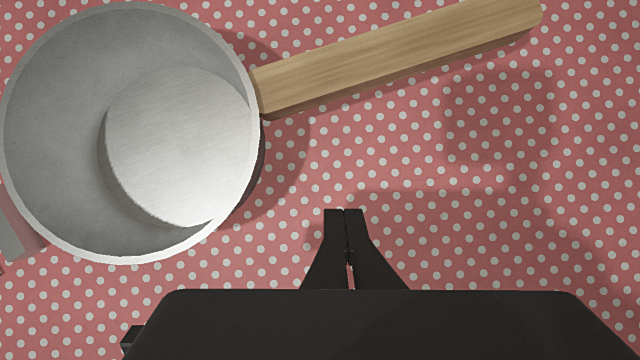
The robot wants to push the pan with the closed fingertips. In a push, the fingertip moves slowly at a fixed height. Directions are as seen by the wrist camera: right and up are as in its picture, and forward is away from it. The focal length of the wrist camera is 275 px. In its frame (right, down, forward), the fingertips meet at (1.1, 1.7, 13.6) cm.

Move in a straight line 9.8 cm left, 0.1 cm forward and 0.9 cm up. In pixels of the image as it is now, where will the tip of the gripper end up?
(147, 196)

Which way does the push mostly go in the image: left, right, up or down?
left

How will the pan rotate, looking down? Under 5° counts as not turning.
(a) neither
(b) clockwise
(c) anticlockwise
b
